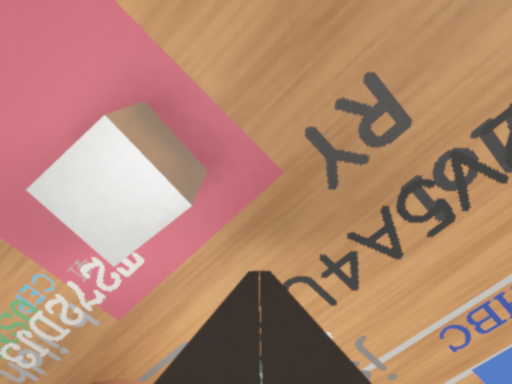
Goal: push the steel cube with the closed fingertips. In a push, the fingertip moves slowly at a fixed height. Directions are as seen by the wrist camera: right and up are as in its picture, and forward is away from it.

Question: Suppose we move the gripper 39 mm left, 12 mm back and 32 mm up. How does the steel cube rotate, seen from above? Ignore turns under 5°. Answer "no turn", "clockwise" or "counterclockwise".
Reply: no turn
